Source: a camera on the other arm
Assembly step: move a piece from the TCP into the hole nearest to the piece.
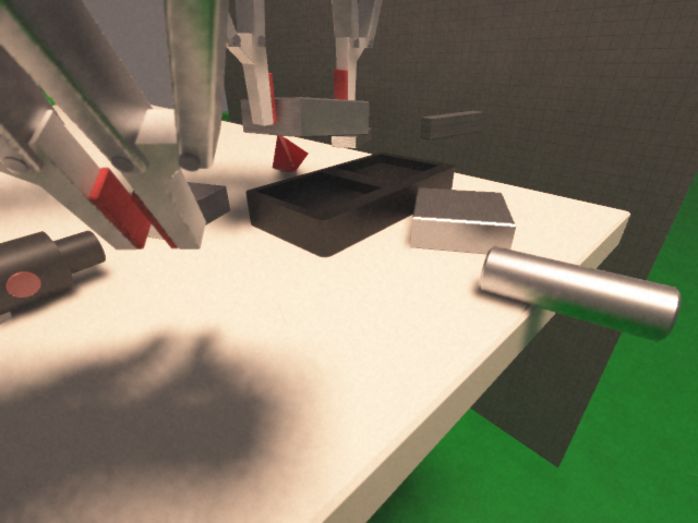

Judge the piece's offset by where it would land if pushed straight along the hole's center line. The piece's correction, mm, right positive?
6.6 mm
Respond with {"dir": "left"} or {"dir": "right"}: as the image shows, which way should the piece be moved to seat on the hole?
{"dir": "right"}
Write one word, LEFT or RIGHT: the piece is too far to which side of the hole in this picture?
LEFT
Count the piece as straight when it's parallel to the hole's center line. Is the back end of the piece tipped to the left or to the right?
right
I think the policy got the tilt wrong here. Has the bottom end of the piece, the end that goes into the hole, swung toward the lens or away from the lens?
toward
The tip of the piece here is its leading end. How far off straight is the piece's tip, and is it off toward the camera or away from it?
7°, toward the camera
